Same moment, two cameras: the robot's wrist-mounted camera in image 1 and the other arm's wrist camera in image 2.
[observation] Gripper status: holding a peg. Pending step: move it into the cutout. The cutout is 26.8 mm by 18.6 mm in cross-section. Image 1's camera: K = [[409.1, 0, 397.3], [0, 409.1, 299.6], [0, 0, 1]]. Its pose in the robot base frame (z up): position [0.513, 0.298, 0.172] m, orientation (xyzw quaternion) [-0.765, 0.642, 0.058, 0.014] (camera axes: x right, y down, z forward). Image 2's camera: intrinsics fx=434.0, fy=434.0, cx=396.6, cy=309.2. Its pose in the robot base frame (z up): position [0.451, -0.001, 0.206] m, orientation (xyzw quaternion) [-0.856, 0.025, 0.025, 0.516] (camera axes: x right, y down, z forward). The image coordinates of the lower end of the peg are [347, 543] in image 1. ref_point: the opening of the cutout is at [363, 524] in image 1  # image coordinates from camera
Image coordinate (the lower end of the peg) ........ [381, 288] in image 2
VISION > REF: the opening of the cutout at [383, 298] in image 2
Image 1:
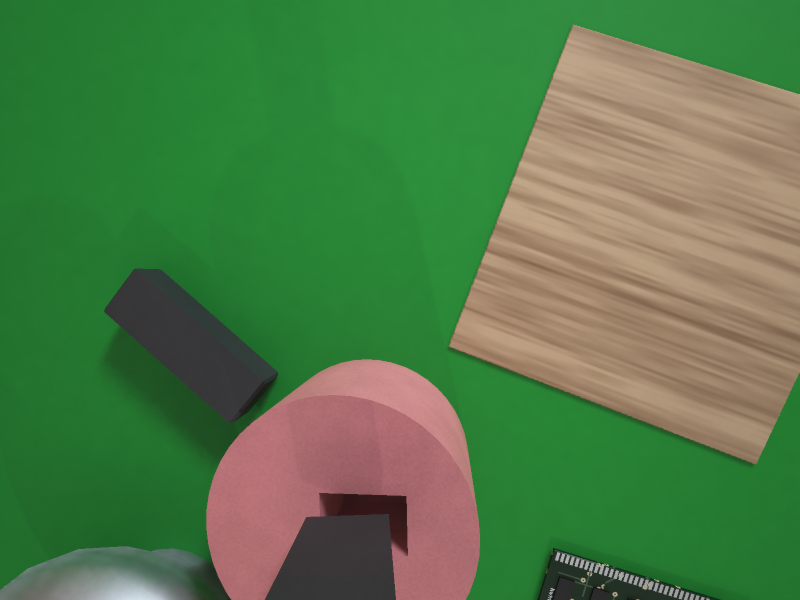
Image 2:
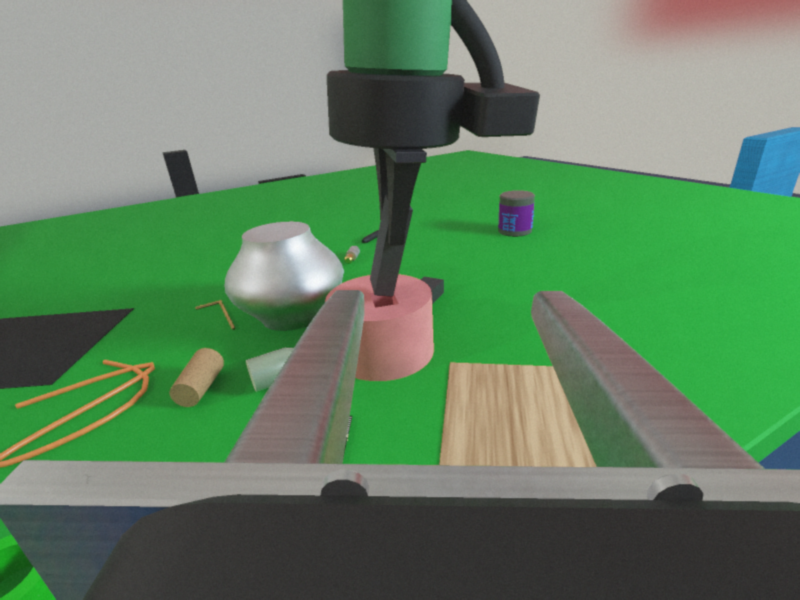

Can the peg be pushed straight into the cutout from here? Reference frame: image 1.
No. Tilt the peg's tail end 4° to the left and 16° further from the camera, pivoting on its leading end. Move the peg 2.5 mm to the right and 2.0 mm nearer to the camera. Then slide it straight in.
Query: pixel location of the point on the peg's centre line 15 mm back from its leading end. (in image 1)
[343, 567]
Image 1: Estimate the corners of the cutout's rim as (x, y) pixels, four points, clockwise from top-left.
[319, 492], [406, 495], [407, 556], [321, 551]
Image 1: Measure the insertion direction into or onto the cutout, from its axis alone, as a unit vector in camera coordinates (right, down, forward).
[0.11, -0.05, 0.99]
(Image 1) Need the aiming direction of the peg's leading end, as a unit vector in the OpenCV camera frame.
[-0.05, 0.18, 0.98]
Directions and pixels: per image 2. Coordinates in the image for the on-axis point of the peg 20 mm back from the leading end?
[385, 266]
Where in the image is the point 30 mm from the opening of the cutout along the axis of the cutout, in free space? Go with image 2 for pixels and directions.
[380, 263]
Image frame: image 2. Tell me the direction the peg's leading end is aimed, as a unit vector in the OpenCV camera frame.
[-0.19, 0.81, 0.55]
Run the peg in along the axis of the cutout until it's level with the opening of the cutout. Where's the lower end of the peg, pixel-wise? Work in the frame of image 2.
[381, 297]
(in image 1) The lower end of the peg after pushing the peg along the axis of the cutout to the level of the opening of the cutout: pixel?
[353, 527]
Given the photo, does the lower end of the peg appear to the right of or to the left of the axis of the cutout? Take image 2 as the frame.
Left
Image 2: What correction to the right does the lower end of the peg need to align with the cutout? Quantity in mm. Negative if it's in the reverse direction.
1.4
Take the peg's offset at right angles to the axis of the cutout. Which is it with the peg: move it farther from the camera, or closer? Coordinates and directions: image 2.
Move it closer to the camera, 2.9 mm.
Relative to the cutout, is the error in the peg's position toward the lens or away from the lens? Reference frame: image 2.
Away from the lens
